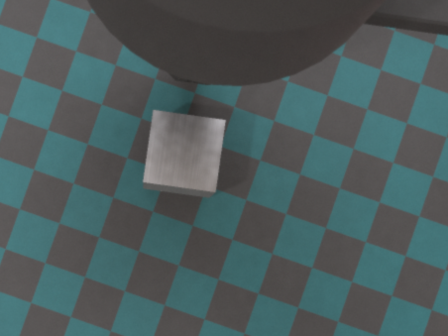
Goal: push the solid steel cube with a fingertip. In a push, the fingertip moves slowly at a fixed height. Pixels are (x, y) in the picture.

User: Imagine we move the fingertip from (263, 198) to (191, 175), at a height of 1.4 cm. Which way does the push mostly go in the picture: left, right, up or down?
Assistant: left

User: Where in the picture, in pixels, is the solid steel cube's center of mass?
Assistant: (182, 155)

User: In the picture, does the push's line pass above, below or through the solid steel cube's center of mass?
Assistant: Below it

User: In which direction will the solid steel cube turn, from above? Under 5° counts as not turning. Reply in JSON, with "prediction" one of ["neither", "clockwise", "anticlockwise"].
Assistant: {"prediction": "clockwise"}
